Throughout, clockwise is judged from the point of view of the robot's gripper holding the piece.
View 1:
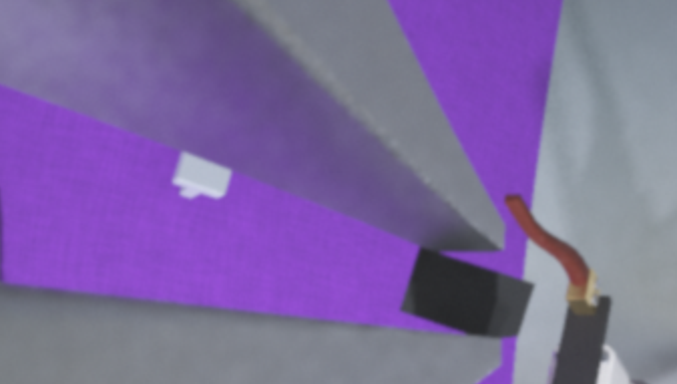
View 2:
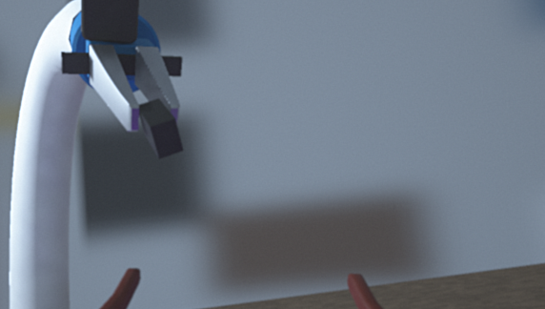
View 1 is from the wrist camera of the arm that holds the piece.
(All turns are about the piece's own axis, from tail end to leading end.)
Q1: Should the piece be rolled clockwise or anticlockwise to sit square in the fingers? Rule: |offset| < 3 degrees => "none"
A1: Anticlockwise

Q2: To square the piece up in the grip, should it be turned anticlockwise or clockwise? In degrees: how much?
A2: Anticlockwise, 17 degrees
